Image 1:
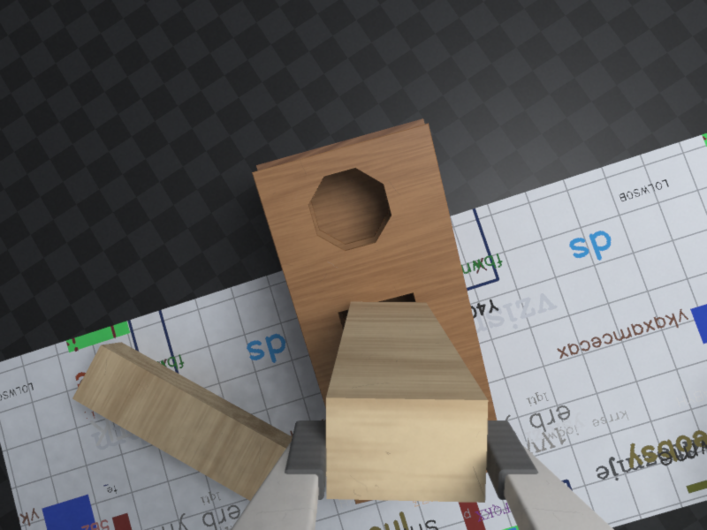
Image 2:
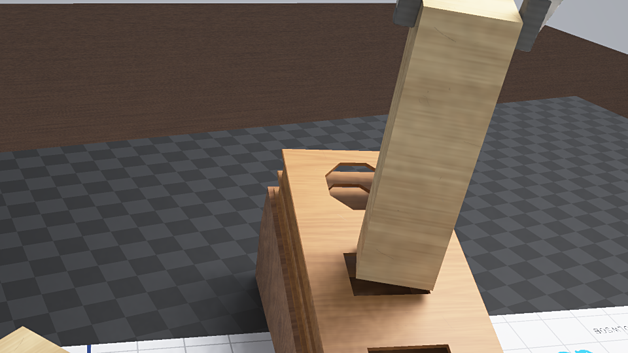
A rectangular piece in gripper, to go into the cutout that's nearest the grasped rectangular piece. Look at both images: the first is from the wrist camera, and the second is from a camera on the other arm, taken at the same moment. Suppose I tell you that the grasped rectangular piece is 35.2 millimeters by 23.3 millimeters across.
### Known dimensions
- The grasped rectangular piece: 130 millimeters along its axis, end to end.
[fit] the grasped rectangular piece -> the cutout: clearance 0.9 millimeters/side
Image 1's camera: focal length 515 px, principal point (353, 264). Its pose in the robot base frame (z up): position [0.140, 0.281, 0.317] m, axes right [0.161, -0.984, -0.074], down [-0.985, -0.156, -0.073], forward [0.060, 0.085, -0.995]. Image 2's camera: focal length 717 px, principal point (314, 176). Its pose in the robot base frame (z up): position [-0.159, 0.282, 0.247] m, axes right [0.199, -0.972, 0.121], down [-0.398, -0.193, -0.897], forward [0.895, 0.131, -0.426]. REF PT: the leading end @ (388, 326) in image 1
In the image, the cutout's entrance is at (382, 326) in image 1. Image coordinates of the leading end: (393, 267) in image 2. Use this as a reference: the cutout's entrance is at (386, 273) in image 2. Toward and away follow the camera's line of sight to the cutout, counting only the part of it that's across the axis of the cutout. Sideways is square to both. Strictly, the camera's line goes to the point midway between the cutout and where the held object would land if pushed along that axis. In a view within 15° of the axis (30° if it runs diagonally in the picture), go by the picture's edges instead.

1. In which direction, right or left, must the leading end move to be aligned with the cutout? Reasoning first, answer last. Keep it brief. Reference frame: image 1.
Leading end at (388, 326), cutout at (382, 326)
Gap along the axis ≈ 3.5 mm
Pushed straight in, it lands at (387, 324)
Its miss has a component of 6.0 px right
Scale that way ≈ 2.1 px/mm
Offset = 6.0 / 2.1 = 2.9 mm
=> left
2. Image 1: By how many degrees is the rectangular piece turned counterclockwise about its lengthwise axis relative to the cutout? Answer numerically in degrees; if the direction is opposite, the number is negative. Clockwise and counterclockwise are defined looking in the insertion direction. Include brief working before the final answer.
Across its leading end, its midline runs from (350, 326) to (425, 326)
Matched to the cutout, that would run from (352, 335) to (424, 317)
So it's rolled about 15° clockwise
=> -15
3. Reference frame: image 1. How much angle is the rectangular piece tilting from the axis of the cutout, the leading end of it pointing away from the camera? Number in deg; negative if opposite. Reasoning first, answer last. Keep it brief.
Leading end at (388, 326)
50 mm back along its center line: (392, 354)
If it were straight, that would be at (397, 371)
The difference has a component of 17.3 px closer to the camera
At about 2.48 px/mm, that's 17.3 / 2.48 = 7.0 mm
Its tail end leans asin(7.0 / 50) = 8° that way, so its leading end points farther from the camera
=> 8
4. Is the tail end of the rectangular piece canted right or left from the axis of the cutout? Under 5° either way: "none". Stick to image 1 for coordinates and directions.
none
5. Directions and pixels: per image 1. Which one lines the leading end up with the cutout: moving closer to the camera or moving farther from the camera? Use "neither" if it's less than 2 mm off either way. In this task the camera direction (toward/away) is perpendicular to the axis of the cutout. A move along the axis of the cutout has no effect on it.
neither
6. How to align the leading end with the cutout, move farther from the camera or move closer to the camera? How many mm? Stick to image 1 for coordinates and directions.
0.8 mm farther
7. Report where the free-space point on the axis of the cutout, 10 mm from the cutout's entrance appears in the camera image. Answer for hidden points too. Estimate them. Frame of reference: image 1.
(383, 334)
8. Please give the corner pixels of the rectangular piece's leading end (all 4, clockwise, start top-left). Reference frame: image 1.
(350, 301), (426, 302), (425, 351), (350, 350)
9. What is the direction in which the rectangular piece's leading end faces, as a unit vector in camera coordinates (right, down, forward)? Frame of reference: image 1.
[0.04, -0.09, 1.00]
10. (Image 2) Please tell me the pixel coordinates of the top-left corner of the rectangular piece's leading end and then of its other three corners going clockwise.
(357, 245), (429, 257), (432, 290), (355, 278)
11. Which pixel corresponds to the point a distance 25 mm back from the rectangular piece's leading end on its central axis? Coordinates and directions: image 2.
(405, 225)
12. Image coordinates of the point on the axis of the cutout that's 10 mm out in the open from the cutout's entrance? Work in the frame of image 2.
(391, 259)
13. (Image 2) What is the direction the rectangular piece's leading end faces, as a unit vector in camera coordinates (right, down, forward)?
[-0.15, 0.81, 0.57]
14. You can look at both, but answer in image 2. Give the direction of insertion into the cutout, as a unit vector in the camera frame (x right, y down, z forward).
[-0.18, 0.72, 0.67]
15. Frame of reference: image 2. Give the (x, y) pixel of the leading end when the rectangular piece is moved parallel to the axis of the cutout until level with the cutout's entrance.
(391, 272)
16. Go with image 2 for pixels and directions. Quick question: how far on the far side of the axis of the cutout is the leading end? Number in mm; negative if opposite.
2.0
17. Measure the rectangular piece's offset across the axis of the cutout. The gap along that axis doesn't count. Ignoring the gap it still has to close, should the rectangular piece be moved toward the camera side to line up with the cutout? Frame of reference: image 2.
Yes
